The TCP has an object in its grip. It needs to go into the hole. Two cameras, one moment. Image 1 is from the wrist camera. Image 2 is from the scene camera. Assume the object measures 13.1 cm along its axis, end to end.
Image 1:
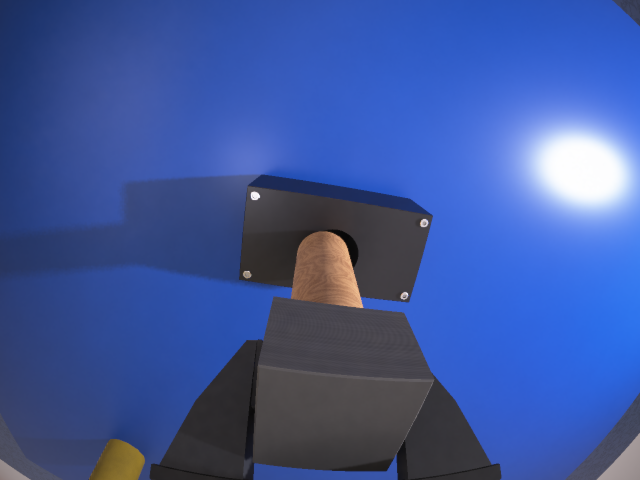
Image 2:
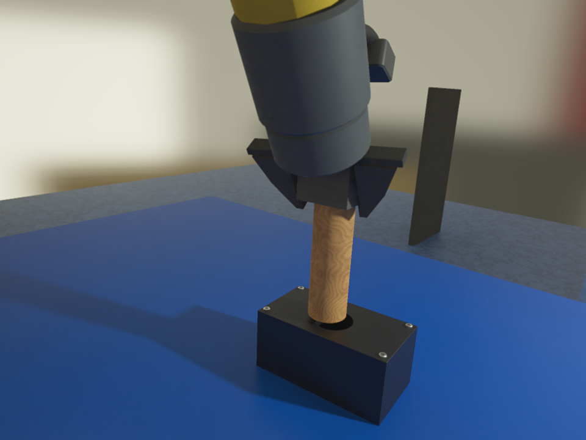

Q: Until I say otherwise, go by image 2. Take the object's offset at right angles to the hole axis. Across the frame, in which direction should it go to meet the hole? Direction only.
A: right
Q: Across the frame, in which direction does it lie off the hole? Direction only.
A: left
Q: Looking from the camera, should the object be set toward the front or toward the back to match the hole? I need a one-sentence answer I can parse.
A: It should be set toward the front.
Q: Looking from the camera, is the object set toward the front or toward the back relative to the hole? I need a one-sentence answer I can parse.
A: It is set toward the back.
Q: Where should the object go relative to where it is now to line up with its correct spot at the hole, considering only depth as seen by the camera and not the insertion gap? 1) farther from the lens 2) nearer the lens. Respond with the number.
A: 2
